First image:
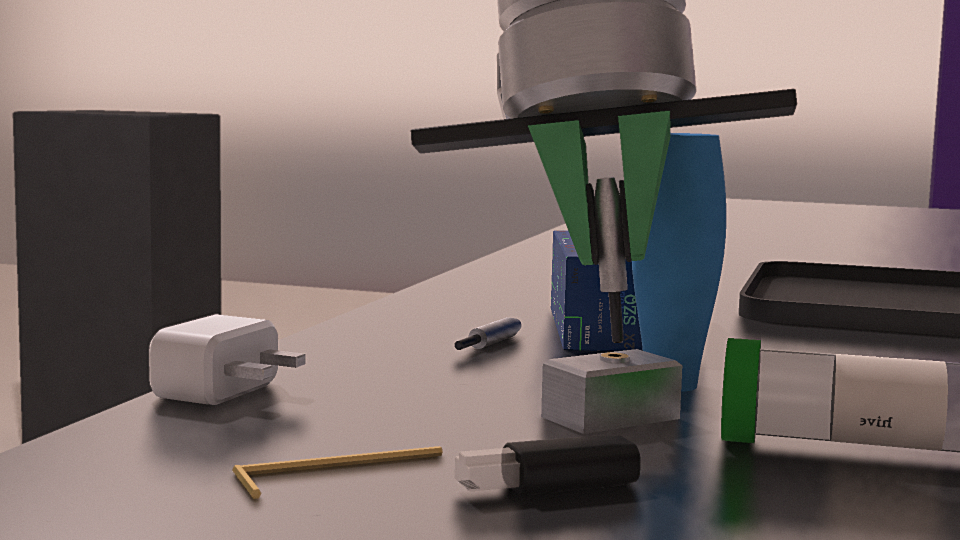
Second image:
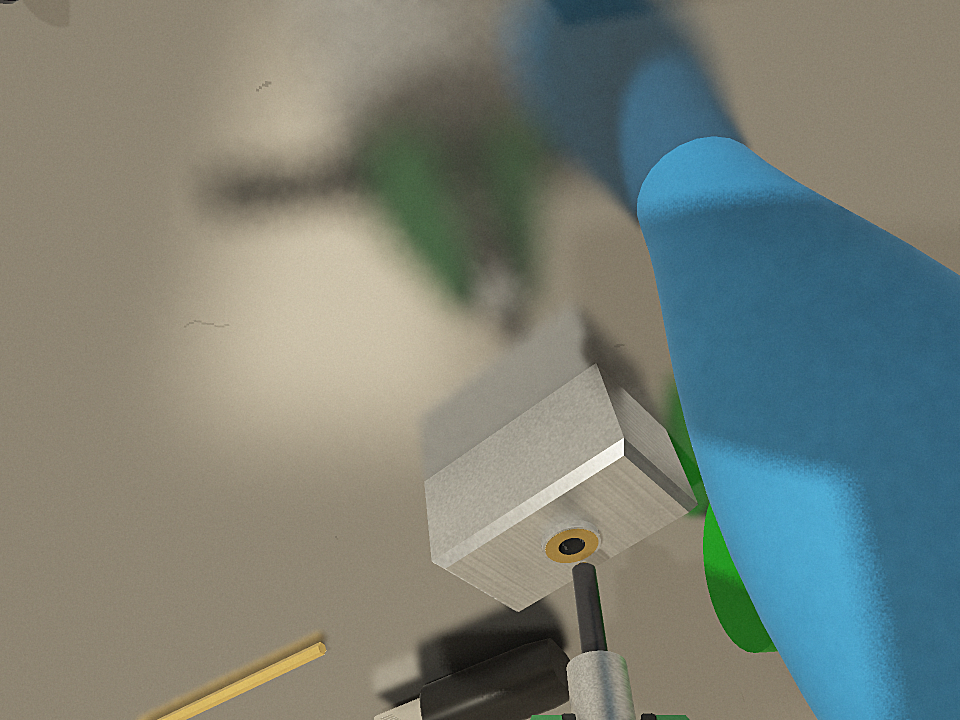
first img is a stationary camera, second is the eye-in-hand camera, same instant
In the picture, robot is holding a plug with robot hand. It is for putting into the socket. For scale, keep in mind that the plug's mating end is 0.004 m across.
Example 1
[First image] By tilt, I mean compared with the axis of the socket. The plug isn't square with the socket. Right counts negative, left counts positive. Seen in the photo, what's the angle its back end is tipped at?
6.5°
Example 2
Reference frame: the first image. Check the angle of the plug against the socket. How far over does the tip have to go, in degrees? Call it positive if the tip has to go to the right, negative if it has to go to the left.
-6.5°
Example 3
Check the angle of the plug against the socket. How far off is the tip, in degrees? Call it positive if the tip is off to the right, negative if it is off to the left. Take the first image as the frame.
+6.5°
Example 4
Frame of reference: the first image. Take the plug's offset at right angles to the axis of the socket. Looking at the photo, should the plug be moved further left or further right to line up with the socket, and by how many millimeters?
Further left, 1.0 mm
